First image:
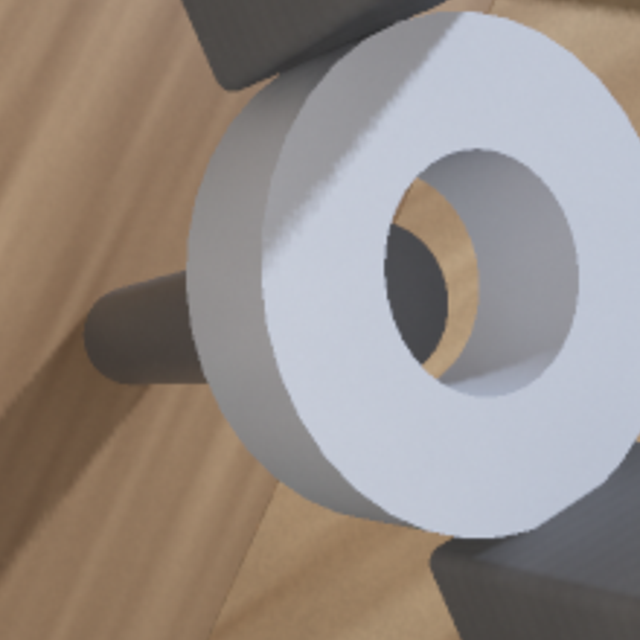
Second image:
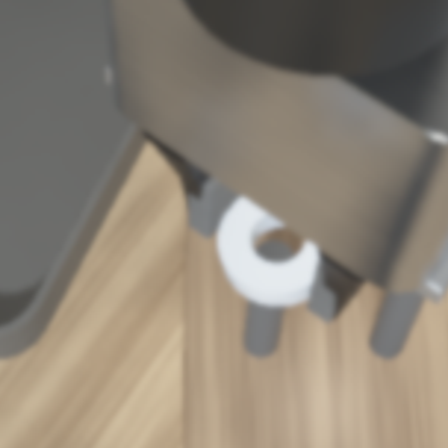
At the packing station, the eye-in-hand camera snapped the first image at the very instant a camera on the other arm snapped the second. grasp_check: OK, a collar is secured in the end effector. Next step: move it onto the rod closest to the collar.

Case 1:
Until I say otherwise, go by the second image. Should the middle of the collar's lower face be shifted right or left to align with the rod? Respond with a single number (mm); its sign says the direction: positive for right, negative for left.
-1.6
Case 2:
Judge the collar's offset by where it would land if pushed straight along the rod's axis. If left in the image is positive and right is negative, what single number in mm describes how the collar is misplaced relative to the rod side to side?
-1.6 mm
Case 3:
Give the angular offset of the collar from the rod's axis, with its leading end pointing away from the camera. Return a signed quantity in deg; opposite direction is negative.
4.4
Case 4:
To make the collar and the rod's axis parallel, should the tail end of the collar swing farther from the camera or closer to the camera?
farther
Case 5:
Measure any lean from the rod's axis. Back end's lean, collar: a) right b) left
b
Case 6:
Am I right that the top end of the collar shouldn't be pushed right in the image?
No
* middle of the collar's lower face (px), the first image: (391, 281)
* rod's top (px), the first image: (376, 300)
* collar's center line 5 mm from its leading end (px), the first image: (446, 276)
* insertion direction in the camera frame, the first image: [-0.24, 0.07, 0.97]
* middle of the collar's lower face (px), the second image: (280, 251)
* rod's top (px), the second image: (273, 258)
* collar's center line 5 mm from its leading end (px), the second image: (279, 243)
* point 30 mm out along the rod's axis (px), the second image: (282, 199)
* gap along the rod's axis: 4.2 mm
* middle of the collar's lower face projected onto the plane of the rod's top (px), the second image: (279, 259)
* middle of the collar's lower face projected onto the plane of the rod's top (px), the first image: (359, 287)
